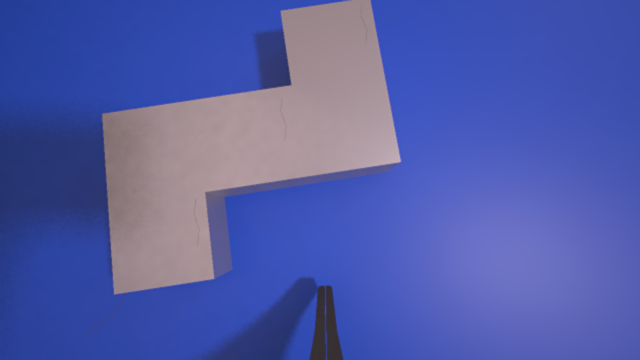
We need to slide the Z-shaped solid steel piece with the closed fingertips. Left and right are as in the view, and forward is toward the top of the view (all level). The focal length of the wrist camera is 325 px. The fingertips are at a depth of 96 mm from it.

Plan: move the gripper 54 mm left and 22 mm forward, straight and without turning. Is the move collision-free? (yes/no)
no
